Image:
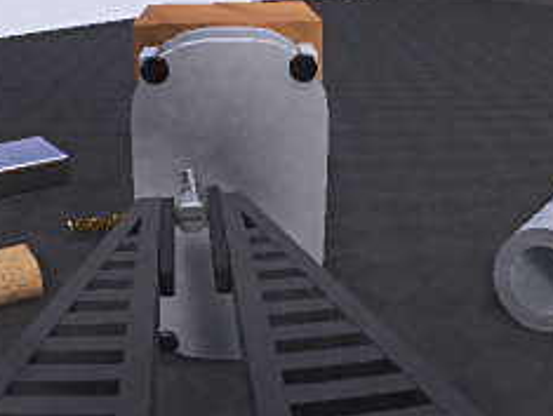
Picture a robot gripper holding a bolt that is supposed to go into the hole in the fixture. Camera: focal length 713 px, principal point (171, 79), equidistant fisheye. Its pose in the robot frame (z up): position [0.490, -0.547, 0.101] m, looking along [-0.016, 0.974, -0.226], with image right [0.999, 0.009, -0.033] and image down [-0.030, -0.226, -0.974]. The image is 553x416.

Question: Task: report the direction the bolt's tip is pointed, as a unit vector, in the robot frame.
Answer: [-0.01, 1.00, -0.03]

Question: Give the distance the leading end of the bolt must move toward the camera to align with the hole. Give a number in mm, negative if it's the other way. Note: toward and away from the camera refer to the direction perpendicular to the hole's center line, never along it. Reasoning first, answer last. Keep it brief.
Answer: Tip at (189, 175), hole at (213, 193)
Gap along the axis ≈ 3.4 mm
Pushed straight in, it lands at (189, 169)
Its miss has a component of 22.3 px toward the camera
Scale that way ≈ 4.43 px/mm
Offset = 22.3 / 4.43 = 5.0 mm
Answer: -5.0

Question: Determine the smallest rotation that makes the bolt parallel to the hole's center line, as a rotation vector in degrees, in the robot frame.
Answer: [2, 0, -4]

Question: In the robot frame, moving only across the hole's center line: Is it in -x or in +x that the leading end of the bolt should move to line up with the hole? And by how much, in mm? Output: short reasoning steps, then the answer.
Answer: Move right ≈ 5.3 mm, along [0.99, -0.06, -0.08]
Move away from the camera ≈ 5.0 mm, along [-0.08, 0.00, -1.00]
x: 5.3 × 0.99 + 5.0 × -0.08 = 4.8 mm
Answer: +x, 4.8 mm

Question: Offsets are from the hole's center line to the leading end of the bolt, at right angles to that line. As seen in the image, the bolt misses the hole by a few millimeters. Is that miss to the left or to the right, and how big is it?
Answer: To the left, 5.3 mm

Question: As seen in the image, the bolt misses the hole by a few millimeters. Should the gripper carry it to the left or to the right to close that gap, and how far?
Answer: To the right, 5.3 mm

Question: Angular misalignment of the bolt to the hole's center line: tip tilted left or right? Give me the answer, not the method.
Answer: Left

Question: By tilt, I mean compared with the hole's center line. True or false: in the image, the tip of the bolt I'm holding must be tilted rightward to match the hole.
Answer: True

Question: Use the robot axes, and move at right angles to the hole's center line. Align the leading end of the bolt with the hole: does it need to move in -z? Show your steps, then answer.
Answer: Move right ≈ 5.3 mm, along [0.99, -0.06, -0.08]
Move away from the camera ≈ 5.0 mm, along [-0.08, 0.00, -1.00]
z: 5.3 × -0.08 + 5.0 × -1.0 = -5.4 mm
Answer: Yes
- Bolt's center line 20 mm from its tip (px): (191, 211)
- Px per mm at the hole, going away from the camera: 4.4
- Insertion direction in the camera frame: [0.06, -0.23, 0.97]
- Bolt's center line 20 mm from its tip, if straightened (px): (184, 215)
